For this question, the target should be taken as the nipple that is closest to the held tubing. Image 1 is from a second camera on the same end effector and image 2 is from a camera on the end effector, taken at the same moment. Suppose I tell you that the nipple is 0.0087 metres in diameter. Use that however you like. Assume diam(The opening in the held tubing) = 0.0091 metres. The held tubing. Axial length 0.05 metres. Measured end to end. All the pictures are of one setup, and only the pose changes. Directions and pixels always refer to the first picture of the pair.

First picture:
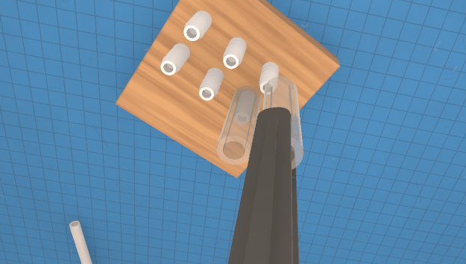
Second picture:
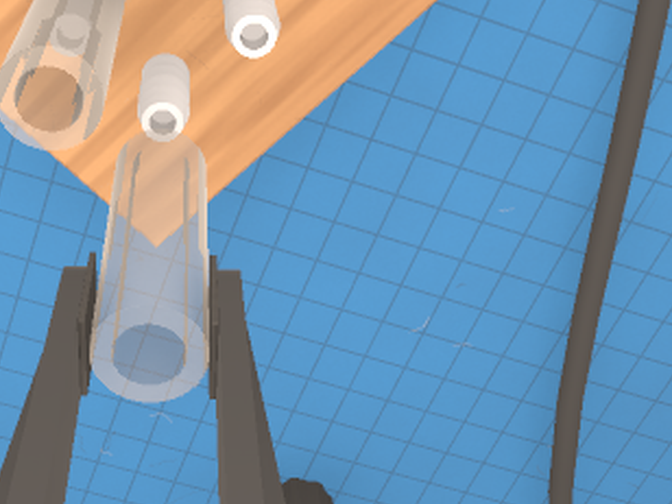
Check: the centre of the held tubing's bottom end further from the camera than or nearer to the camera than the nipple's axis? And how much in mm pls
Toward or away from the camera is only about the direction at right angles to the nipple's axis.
1.4 mm nearer
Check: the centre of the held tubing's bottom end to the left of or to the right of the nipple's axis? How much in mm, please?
6.1 mm right
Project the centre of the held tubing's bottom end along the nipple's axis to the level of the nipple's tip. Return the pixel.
(281,87)

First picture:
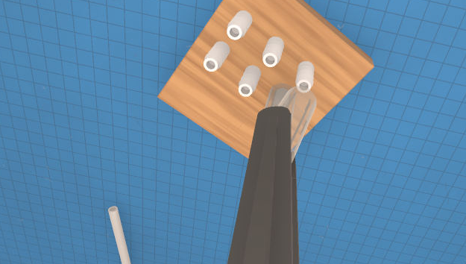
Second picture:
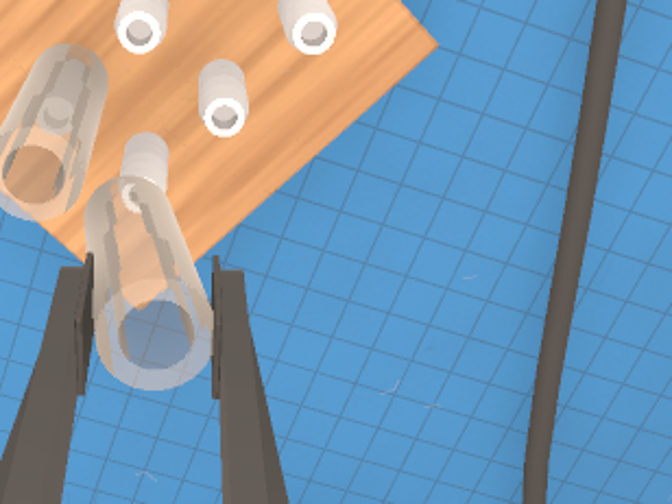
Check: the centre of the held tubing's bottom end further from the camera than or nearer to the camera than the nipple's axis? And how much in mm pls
1.8 mm further
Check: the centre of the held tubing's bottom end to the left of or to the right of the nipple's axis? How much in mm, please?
0.6 mm left
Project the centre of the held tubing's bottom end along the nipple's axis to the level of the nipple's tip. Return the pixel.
(302,89)

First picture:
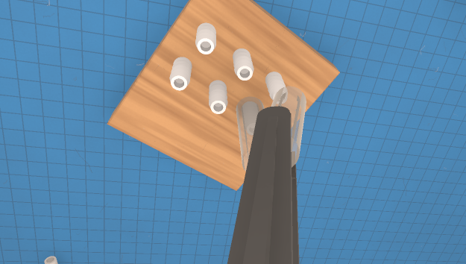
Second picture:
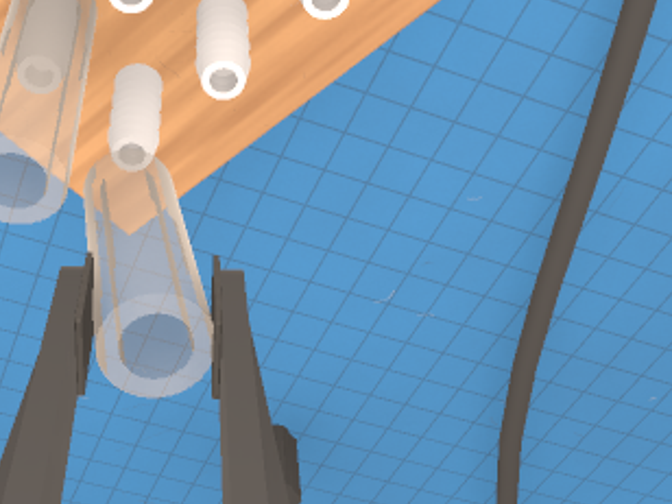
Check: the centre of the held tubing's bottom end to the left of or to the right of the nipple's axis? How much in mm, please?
3.6 mm right
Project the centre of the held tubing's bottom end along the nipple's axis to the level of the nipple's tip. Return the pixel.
(288,97)

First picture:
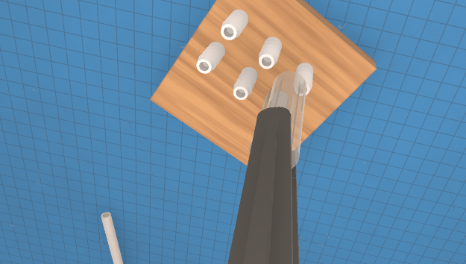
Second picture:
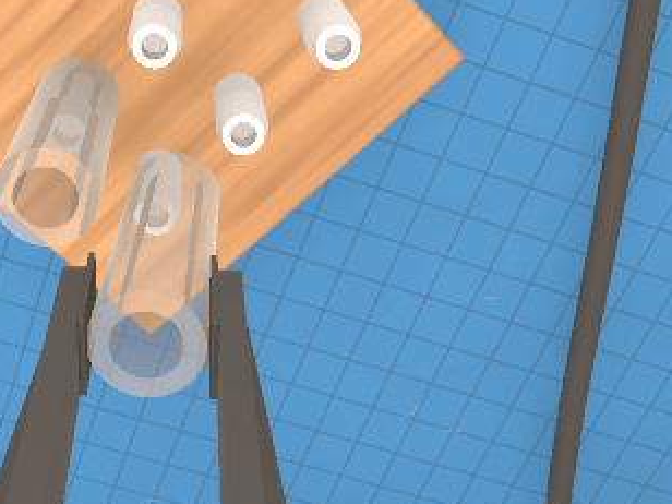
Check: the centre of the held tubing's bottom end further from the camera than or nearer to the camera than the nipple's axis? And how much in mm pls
1.8 mm nearer
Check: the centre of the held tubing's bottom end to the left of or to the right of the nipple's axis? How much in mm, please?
5.6 mm left
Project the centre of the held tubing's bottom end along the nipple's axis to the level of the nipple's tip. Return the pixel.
(290,83)
